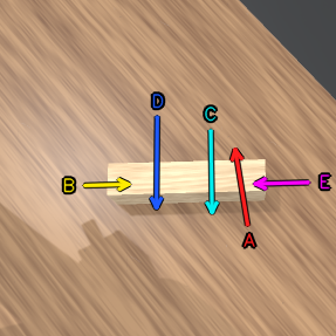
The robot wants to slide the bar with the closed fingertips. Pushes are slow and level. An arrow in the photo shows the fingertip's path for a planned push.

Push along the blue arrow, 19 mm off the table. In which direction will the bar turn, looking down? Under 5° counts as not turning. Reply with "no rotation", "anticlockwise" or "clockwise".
anticlockwise

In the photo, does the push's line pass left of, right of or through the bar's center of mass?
Left of it

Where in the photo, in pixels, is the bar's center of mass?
(189, 182)

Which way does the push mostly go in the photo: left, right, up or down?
down

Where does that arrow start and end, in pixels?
From (157, 117) to (156, 207)
